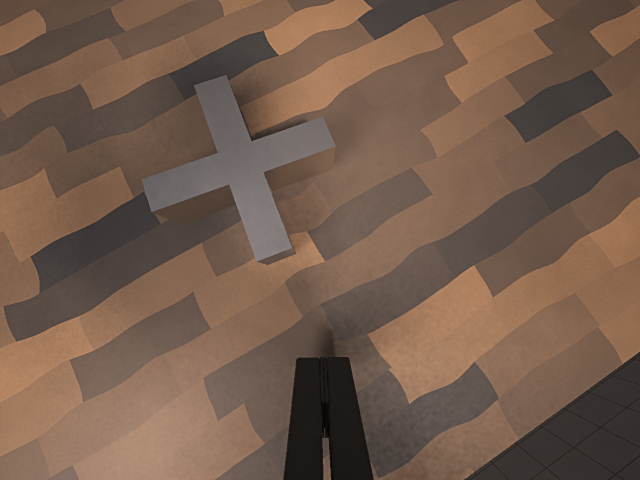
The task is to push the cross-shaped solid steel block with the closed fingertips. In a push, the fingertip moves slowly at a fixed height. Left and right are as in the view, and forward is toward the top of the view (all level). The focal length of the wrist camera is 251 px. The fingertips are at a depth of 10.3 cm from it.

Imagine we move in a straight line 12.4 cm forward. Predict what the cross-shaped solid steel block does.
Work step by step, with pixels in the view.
The push goes from [322, 372] to [323, 100].
In the view, it goes mostly up.
The center of mass is at [247, 173].
The push's line passes right of the center of mass.
Pushing up, right of the center of mass, turns it counterclockwise.
Answer: It slides, and turns counterclockwise by about 40° (seen from above).

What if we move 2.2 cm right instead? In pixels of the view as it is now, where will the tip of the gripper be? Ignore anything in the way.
[376, 371]
